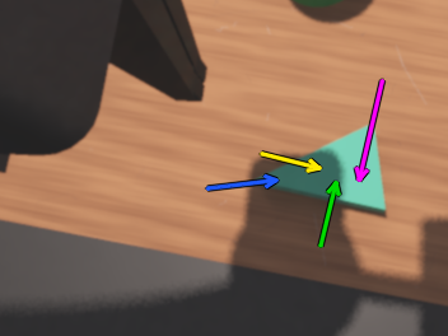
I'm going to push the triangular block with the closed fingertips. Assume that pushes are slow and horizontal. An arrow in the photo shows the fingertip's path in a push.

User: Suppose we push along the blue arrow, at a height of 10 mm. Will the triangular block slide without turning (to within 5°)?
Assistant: Yes

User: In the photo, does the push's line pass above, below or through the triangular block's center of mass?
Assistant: Through it

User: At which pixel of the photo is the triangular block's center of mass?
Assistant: (338, 173)

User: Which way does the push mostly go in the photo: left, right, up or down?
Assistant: right
